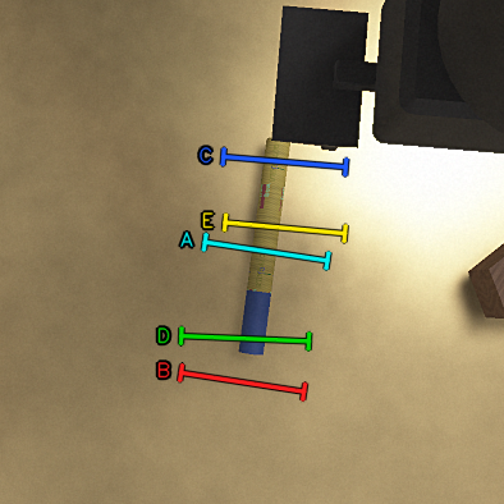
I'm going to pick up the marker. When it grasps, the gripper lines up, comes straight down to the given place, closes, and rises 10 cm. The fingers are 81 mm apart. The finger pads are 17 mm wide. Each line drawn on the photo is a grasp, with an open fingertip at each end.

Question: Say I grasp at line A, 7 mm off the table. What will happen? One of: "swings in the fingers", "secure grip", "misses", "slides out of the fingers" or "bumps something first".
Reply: secure grip
